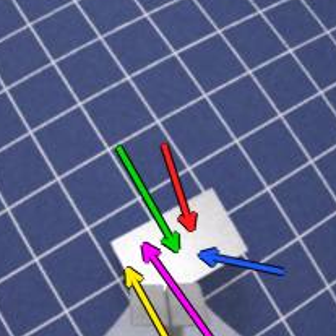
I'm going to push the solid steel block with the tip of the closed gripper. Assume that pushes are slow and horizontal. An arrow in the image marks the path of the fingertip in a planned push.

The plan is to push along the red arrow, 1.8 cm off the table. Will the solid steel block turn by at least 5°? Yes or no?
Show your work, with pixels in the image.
The push goes from (164, 146) to (191, 228).
In the image, it goes mostly down.
The center of mass is at (177, 249).
The push's line passes right of the center of mass.
Pushing down, right of the center of mass, turns it clockwise.
Answer: Yes
